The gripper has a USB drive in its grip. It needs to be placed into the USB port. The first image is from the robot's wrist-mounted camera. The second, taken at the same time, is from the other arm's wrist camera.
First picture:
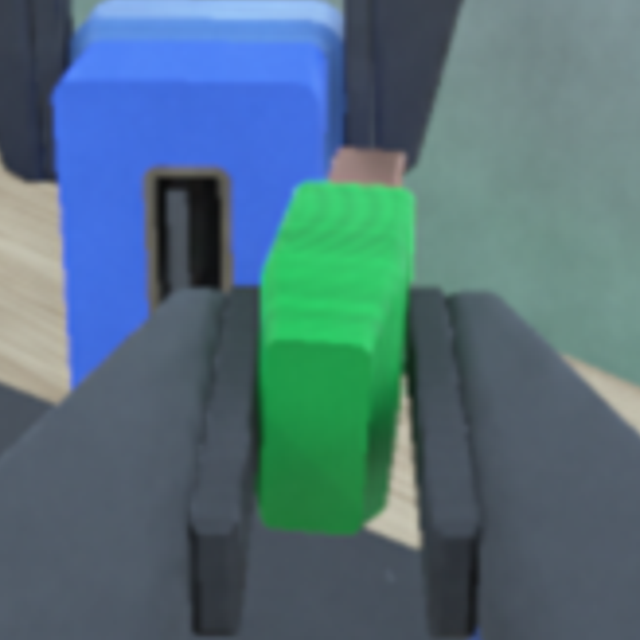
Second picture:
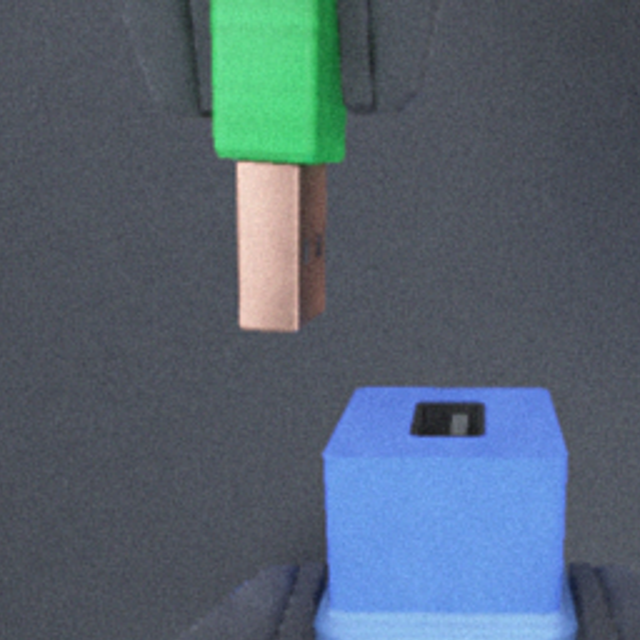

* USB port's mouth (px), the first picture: (189, 256)
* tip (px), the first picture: (365, 235)
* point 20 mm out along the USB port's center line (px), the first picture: (151, 362)
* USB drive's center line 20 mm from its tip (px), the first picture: (337, 347)
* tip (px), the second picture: (284, 320)
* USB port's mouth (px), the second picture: (449, 418)
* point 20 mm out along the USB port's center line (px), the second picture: (449, 174)
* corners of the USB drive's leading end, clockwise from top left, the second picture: (238, 329), (273, 308), (325, 312), (297, 333)
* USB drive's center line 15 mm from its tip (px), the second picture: (284, 116)
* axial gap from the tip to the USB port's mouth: 9.1 mm
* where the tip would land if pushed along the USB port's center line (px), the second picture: (291, 431)
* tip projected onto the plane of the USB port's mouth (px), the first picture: (368, 194)
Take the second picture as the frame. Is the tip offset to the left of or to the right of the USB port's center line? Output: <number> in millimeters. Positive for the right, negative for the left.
-13.6
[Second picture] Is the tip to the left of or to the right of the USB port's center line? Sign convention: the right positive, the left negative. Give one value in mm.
-13.6
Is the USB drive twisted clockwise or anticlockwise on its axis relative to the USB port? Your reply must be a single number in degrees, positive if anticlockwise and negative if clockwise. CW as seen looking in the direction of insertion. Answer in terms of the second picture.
-2
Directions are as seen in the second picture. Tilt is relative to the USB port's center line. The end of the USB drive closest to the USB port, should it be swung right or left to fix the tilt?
It should be swung right.
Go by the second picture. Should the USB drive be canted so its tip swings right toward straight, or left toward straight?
Right
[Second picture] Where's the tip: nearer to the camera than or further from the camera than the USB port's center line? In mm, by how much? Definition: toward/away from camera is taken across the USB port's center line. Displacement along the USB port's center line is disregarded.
nearer, 3.7 mm
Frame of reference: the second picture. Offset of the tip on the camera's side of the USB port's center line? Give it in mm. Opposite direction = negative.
3.7
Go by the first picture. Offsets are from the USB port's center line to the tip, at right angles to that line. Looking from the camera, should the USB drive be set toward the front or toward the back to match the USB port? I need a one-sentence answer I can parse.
It should be set toward the back.
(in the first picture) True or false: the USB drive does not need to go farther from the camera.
False
